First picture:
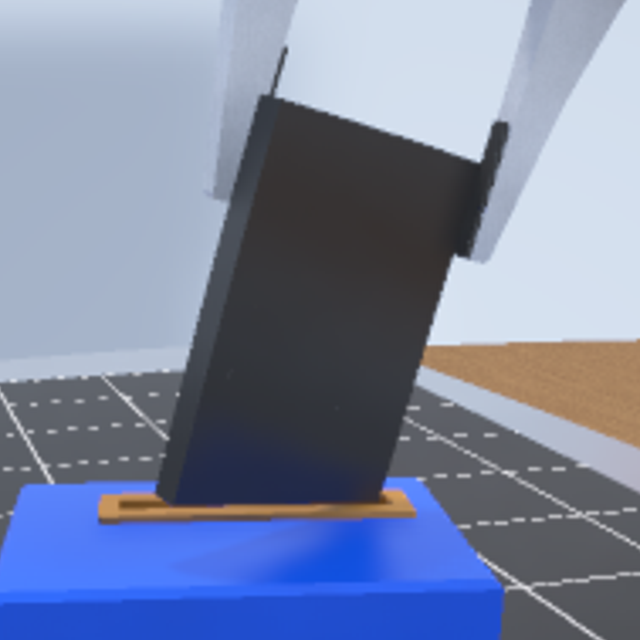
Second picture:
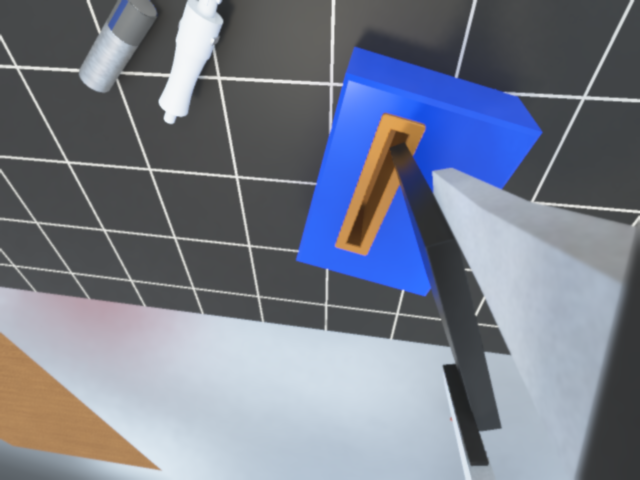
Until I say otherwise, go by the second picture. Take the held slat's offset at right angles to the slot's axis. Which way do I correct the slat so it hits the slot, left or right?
left

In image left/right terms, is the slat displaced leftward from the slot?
No

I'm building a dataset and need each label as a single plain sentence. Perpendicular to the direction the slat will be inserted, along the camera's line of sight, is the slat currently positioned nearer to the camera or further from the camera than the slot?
It is positioned further from the camera.

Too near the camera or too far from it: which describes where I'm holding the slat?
Too far from it.

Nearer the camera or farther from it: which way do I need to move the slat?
Nearer the camera.

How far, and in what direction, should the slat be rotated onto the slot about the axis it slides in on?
36 degrees clockwise

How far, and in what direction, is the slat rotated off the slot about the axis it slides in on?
36 degrees counterclockwise

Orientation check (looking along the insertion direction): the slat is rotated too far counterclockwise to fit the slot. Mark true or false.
True

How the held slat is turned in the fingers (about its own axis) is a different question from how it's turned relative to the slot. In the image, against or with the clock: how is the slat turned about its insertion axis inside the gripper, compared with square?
against the clock

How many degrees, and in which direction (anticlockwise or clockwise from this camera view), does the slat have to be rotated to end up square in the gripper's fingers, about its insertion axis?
10°, clockwise

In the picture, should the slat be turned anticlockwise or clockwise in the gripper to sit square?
clockwise

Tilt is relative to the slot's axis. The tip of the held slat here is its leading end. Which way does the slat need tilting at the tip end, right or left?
Right

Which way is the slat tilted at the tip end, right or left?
Left

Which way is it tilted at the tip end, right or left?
left

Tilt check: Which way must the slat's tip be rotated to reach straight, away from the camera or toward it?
The tip must be rotated 13° toward the camera.

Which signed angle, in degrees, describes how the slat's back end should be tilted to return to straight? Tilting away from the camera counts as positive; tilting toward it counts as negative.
+13°
